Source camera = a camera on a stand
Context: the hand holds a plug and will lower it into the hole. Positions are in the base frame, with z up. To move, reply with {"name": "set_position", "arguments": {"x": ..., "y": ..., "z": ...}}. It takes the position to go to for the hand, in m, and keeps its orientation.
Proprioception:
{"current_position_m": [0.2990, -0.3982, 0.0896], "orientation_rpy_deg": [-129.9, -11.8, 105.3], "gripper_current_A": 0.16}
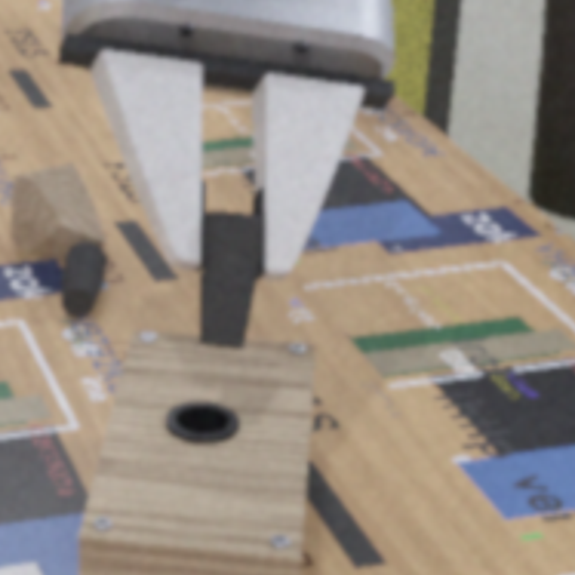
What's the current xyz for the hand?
[0.2990, -0.3982, 0.0896]

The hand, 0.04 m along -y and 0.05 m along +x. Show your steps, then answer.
Now at [0.2990, -0.3982, 0.0896]
Move by [0.0500, -0.0400, 0.0000]
x: 0.2990 + 0.0500 = 0.3490
y: -0.3982 - 0.0400 = -0.4382
z: 0.0896 + 0.0000 = 0.0896
So: {"name": "set_position", "arguments": {"x": 0.3490, "y": -0.4382, "z": 0.0896}}
